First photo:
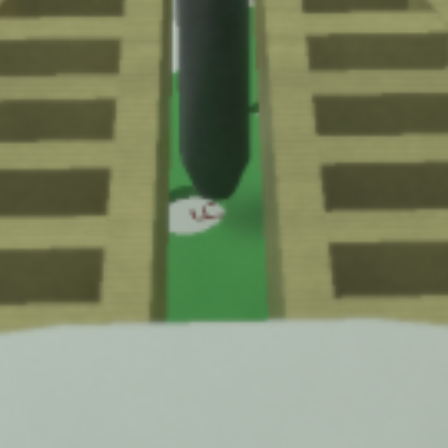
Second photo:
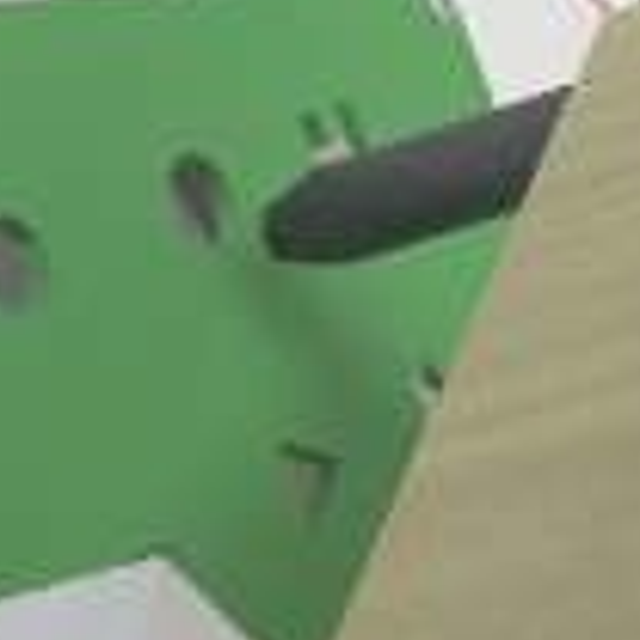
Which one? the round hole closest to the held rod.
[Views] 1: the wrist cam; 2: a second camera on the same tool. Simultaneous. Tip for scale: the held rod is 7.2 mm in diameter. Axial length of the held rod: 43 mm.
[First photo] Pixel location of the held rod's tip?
(215, 188)

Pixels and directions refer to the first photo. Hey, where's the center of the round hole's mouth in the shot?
(189, 209)

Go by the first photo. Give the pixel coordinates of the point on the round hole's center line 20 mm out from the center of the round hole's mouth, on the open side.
(170, 53)

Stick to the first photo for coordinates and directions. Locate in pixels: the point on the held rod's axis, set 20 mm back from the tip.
(213, 24)

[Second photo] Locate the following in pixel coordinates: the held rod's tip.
(276, 234)

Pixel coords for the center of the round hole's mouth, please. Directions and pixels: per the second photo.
(205, 204)

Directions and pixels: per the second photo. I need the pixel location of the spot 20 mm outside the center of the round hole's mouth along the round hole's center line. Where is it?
(449, 109)

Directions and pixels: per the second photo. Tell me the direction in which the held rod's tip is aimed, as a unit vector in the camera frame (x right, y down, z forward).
[-0.93, 0.30, 0.23]

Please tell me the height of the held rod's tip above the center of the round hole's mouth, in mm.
4.3 mm

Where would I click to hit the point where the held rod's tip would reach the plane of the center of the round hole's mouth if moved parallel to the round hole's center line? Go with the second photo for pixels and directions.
(226, 253)

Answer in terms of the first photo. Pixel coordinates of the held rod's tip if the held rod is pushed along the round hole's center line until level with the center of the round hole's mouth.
(219, 220)

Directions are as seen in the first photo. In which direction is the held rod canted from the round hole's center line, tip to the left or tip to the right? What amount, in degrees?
left, 4°

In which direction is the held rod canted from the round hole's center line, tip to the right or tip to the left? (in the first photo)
left
